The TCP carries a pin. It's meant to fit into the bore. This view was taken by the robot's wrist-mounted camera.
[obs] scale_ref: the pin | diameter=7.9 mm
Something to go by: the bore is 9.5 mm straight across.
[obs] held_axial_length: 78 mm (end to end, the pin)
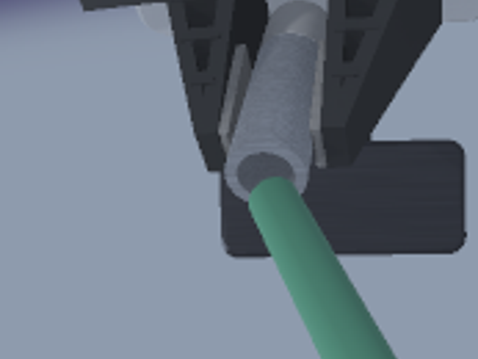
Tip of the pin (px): (273, 199)
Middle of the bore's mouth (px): (265, 175)
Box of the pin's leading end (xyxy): [248, 177, 297, 221]
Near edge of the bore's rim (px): (270, 153)
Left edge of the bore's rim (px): (236, 169)
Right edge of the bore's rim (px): (294, 181)
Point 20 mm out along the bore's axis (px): (246, 265)
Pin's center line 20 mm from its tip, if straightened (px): (254, 295)
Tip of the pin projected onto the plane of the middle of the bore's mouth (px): (277, 178)
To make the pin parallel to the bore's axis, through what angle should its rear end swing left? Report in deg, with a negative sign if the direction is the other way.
19
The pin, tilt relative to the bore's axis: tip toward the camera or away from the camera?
Away
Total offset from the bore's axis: 2.0 mm
